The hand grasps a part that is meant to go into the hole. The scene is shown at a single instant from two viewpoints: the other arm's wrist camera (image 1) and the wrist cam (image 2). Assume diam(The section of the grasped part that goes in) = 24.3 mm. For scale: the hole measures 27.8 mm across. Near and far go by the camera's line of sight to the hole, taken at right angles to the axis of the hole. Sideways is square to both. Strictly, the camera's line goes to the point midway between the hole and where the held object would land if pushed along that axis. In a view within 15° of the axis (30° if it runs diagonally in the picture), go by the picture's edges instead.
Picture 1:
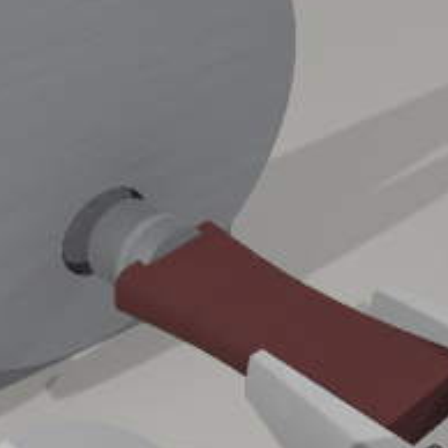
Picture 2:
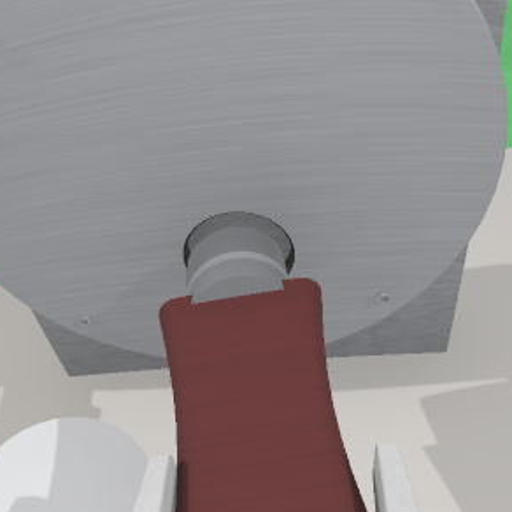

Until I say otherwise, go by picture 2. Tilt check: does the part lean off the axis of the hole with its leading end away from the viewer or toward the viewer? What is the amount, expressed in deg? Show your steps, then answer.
If it were straight, the part would be seen about 42° from end-on
It's seen about 36° from end-on
Its rear end leans 42 - 36 = 6° toward the viewer, so its leading end points away from the viewer
Answer: Away, 6°
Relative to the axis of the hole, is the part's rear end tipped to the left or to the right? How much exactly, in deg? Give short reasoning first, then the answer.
Leading end at (235, 265)
50 mm back along its center line: (255, 419)
If it were straight, that would be at (226, 437)
The difference has a component of 27.9 px to the right
At about 5.13 px/mm, that's 27.9 / 5.13 = 5.4 mm
Its rear end leans asin(5.4 / 50) = 6° that way, so its leading end points to the left
Answer: Right, 6°
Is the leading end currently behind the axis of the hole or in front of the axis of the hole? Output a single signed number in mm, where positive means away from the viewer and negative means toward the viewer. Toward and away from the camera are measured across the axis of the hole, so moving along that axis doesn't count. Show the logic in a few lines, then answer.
Picture 2: leading end at (235, 265), hole at (238, 256)
Picture 1: leading end at (118, 237), hole at (105, 232)
Let g be the gap along the axis, d the offset away from picture 2's camera, and s the offset to the right in picture 2
s ≈ -0.6 mm
In picture 2 it looks 2.3 mm out along the axis: 0.66 g + 0.75 d = 2.3
In picture 1 it looks -1.4 mm across the axis (down is positive): 0.73 d - 0.69 s = -1.4
Solving: g = 6.3 mm, d = -2.5 mm
Answer: -2.5
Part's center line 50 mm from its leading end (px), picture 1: (264, 322)
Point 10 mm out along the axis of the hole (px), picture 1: (126, 251)
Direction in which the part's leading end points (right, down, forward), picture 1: [-0.59, -0.38, 0.72]
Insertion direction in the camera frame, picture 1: [-0.49, -0.50, 0.71]
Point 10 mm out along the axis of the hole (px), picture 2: (237, 282)
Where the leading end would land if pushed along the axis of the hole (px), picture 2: (236, 248)
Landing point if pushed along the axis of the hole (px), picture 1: (104, 225)
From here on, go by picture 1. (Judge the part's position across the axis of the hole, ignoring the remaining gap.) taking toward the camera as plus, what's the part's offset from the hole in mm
+2.2 mm
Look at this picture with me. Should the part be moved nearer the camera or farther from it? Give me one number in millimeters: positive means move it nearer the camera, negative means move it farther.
-2.2 mm
